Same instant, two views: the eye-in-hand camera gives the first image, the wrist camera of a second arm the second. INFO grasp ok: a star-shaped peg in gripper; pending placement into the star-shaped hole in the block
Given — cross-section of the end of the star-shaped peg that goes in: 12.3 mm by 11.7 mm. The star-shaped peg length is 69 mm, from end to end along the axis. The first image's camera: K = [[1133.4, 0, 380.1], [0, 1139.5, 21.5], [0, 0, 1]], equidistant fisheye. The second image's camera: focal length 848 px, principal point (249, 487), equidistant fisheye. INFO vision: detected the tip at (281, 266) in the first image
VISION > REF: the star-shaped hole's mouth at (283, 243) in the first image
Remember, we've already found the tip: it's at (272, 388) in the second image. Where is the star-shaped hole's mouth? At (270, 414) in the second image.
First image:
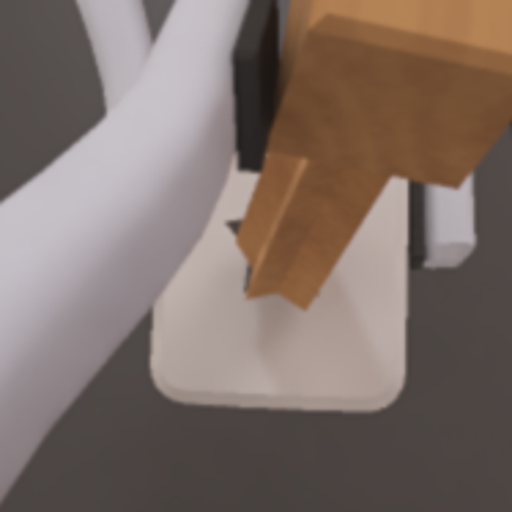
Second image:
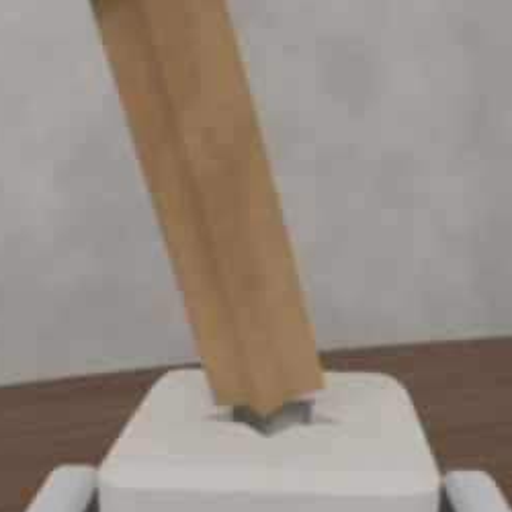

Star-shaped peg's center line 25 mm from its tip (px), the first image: (320, 189)
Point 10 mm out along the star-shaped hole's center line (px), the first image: (275, 230)
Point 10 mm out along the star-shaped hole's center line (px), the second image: (271, 321)
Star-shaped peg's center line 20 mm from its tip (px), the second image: (224, 216)
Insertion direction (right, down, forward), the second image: [0.00, 0.93, 0.38]
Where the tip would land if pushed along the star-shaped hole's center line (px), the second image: (271, 405)
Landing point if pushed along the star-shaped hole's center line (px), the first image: (282, 268)
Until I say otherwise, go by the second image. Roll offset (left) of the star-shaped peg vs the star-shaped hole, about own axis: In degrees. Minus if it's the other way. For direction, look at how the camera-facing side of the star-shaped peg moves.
+6
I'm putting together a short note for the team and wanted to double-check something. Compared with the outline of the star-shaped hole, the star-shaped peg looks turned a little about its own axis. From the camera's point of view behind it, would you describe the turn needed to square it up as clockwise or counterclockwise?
Counterclockwise
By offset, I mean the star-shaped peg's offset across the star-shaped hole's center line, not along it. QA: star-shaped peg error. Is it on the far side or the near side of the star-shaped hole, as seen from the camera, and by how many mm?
Far side, 3.1 mm
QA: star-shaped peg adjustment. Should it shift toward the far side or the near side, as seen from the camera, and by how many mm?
Near side, 3.1 mm
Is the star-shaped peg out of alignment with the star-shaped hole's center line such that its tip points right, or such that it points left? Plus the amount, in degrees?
14 deg right
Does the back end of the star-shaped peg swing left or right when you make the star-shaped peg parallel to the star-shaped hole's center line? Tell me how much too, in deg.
14 deg right
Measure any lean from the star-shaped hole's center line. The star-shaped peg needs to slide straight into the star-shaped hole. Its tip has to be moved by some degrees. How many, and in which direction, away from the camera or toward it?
11 degrees, toward the camera.
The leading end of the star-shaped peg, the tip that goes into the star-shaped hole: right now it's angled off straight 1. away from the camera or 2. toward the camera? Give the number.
1
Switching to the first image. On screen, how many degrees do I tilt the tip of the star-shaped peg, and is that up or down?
11°, up
